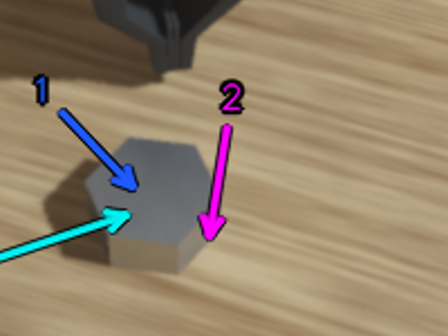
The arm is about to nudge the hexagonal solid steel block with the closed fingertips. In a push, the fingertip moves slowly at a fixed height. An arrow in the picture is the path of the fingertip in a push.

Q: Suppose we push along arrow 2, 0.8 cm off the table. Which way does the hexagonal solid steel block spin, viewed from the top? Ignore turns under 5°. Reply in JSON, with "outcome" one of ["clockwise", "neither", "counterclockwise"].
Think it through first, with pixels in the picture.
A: The push goes from (227, 127) to (209, 235).
In the picture, it goes mostly down.
The center of mass is at (153, 205).
The push's line passes right of the center of mass.
Pushing down, right of the center of mass, turns it clockwise.
Answer: {"outcome": "clockwise"}
